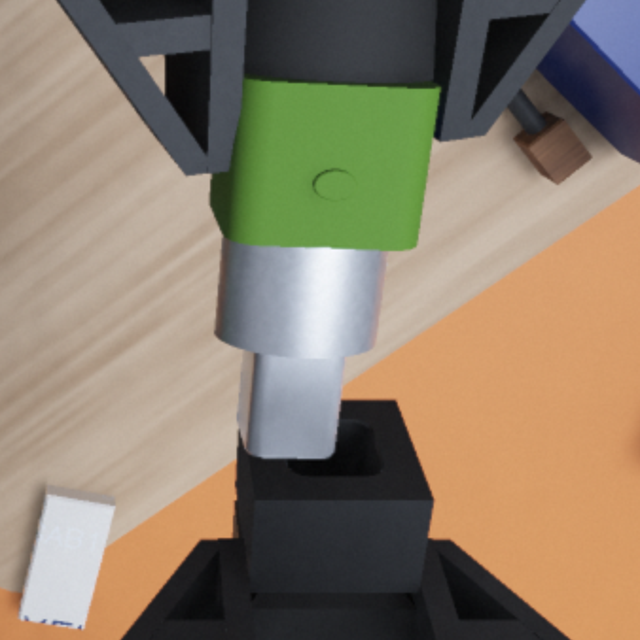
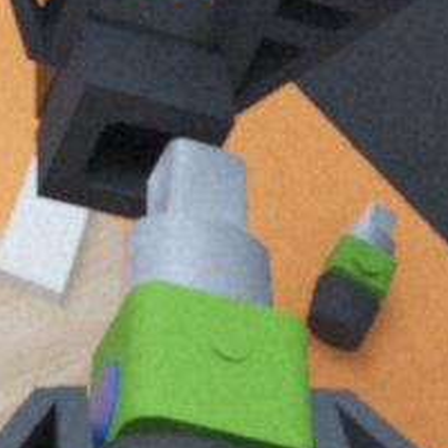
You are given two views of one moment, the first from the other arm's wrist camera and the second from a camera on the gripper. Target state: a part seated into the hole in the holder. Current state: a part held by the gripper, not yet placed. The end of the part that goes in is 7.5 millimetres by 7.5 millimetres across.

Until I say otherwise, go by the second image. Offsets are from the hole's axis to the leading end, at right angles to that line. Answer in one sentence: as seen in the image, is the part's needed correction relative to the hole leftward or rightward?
Its needed correction is leftward.
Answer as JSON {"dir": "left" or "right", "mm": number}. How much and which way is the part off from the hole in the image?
{"dir": "right", "mm": 5.7}
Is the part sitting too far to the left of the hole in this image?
No
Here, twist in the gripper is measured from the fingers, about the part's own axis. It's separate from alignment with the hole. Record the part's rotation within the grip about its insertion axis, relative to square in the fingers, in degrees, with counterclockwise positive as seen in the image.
-13°
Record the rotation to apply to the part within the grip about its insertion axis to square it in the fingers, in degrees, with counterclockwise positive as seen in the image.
+13°
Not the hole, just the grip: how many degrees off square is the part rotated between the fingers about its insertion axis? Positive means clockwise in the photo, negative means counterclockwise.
13°
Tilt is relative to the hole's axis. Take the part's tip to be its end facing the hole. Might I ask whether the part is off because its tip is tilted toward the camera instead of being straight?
Yes
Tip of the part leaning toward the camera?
Yes
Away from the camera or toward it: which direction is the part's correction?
Away from the camera.
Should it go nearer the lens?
No
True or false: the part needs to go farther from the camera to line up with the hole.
True
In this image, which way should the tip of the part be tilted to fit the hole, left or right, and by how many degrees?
Left, 7 degrees
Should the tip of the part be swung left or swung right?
It should be swung left.
